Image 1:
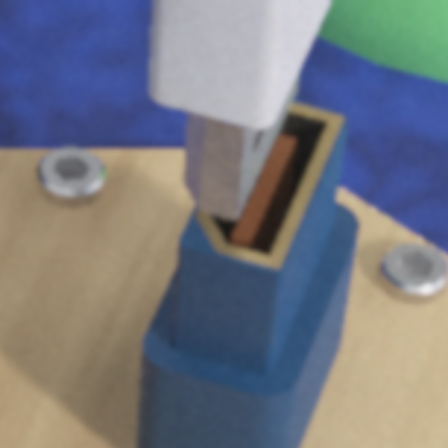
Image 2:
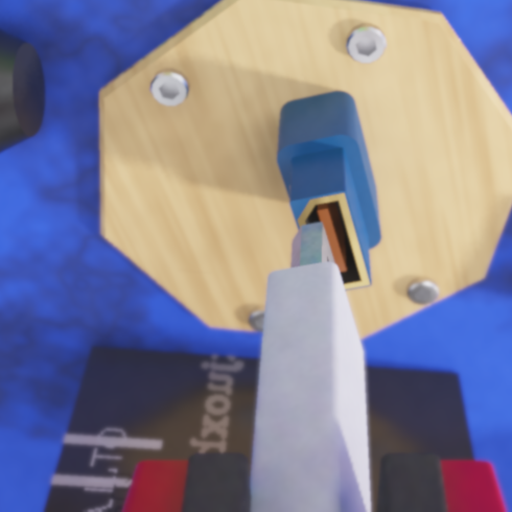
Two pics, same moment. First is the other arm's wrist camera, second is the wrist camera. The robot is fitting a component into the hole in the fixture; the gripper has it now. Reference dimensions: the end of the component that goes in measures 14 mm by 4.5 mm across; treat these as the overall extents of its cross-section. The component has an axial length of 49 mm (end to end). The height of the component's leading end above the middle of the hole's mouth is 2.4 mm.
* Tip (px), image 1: (236, 148)
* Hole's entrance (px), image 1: (265, 178)
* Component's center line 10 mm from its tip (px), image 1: (246, 30)
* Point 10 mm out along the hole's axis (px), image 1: (278, 63)
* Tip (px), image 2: (317, 264)
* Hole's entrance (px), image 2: (332, 245)
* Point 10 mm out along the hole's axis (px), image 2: (333, 298)
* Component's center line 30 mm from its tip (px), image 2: (315, 460)
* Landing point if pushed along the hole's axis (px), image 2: (317, 251)
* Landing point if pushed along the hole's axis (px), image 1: (233, 175)
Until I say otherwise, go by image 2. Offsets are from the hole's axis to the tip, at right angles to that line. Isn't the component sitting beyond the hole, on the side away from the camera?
Yes
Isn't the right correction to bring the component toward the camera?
Yes
